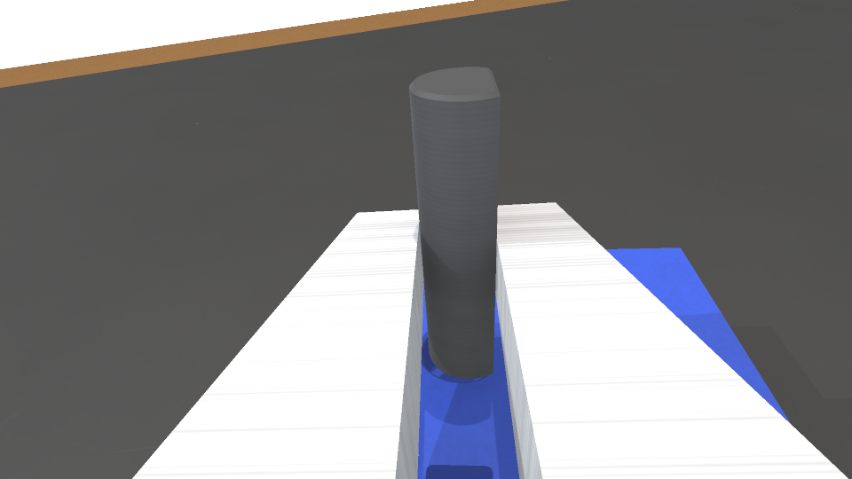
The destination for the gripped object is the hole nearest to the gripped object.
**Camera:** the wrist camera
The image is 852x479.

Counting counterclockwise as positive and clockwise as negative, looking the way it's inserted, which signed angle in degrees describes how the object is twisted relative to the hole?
2°
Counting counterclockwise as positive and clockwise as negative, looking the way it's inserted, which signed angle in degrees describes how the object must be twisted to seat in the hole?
-2°
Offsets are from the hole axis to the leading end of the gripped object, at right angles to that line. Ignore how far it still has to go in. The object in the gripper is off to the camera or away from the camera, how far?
To the camera, 0.7 mm.
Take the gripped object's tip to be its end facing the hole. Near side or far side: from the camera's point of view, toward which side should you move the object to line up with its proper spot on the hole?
Far side
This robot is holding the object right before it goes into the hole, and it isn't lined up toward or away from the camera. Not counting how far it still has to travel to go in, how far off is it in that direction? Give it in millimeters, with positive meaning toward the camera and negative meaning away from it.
+0.7 mm
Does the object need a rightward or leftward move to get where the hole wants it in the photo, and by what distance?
Leftward, 1.0 mm
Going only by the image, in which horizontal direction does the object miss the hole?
Rightward
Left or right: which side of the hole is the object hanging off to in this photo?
right
